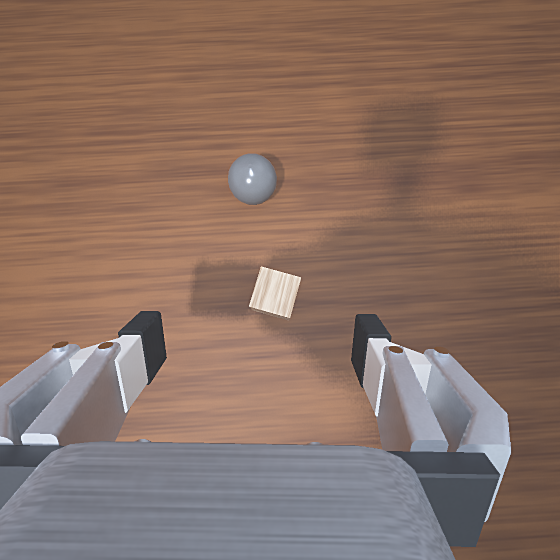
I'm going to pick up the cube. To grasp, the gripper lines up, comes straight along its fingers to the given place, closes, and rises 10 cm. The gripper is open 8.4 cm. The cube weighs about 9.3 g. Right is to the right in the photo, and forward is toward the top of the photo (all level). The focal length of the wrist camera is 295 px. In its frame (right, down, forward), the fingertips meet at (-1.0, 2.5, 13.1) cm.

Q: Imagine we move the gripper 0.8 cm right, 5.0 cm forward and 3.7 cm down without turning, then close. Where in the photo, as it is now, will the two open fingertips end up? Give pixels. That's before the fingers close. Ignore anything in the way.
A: (207, 252) and (347, 254)

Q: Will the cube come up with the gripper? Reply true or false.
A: false
